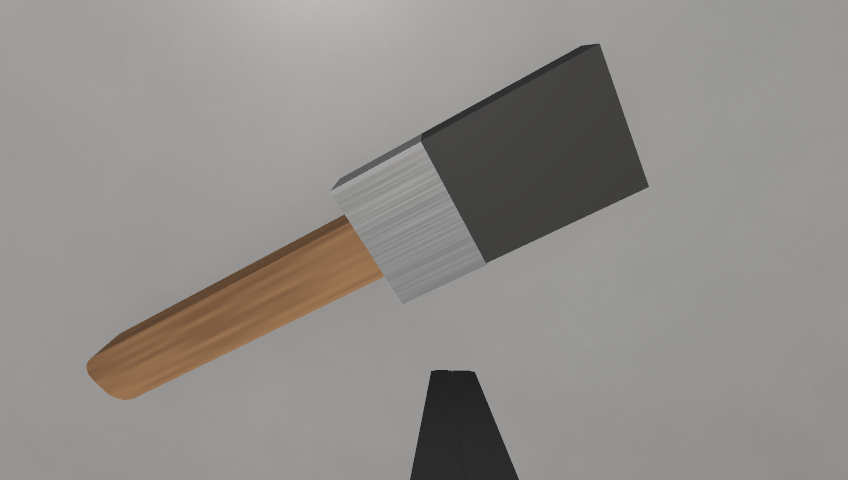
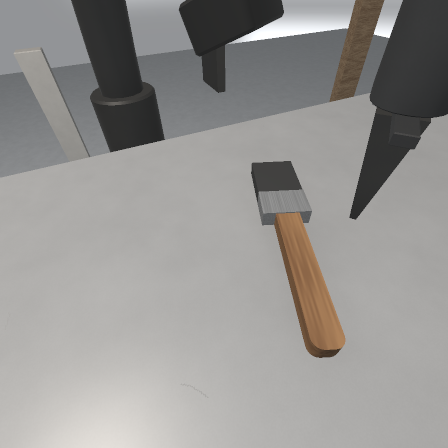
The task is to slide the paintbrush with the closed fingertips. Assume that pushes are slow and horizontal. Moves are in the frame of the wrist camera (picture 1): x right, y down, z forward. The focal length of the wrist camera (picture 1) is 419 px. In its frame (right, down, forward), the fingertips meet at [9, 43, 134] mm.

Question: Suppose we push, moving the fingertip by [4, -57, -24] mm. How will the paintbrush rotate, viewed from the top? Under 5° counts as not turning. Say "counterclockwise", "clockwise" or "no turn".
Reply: counterclockwise
